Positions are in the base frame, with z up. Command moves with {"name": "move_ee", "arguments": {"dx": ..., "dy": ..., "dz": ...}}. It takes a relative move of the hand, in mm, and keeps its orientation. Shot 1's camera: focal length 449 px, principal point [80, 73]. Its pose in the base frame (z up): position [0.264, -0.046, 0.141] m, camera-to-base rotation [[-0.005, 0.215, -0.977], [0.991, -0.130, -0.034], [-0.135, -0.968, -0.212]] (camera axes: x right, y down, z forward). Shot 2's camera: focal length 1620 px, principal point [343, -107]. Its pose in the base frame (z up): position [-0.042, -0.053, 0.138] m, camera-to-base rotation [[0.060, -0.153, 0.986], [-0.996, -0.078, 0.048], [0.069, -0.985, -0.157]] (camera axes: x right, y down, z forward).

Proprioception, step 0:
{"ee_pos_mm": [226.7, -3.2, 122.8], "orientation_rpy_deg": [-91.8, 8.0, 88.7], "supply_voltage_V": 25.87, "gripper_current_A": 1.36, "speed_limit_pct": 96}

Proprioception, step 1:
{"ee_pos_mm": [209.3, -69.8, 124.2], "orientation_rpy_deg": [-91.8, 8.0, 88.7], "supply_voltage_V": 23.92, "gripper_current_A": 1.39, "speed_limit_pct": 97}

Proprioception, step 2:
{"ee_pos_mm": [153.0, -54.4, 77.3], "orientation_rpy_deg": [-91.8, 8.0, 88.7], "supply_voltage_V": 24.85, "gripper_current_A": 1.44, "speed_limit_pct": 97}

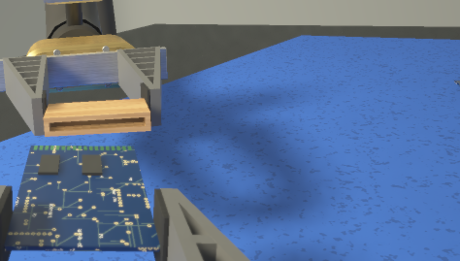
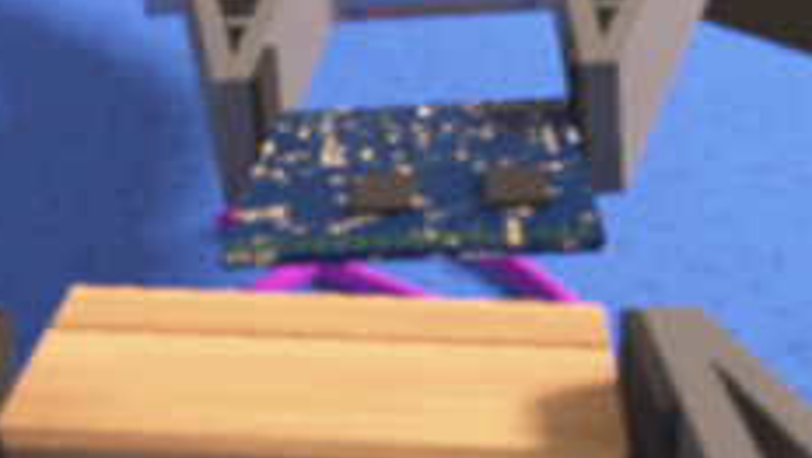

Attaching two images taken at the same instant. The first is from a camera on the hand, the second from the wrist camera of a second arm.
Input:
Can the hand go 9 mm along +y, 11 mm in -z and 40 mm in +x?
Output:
{"name": "move_ee", "arguments": {"dx": 40.0, "dy": 9.0, "dz": -11.0}}
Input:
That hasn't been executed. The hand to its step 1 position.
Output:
{"name": "move_ee", "arguments": {"dx": 56.3, "dy": -15.4, "dz": 46.9}}
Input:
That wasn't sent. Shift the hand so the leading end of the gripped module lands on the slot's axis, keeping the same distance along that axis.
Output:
{"name": "move_ee", "arguments": {"dx": 0.1, "dy": 5.8, "dz": 1.2}}
